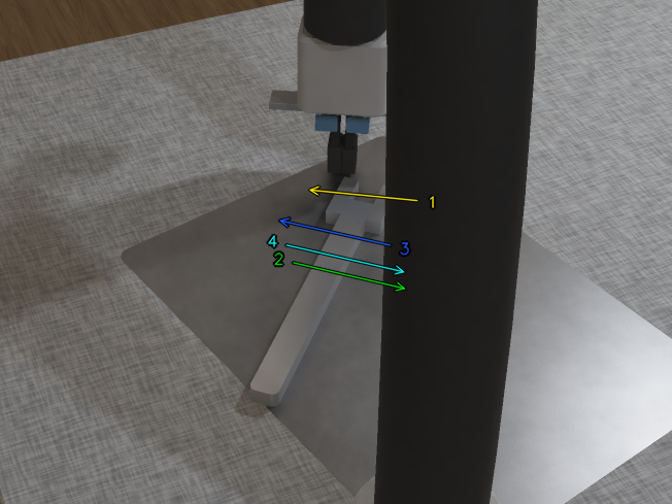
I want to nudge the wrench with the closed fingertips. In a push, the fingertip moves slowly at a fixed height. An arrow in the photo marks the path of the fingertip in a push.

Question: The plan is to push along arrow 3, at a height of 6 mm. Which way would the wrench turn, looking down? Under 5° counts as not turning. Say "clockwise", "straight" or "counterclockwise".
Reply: counterclockwise
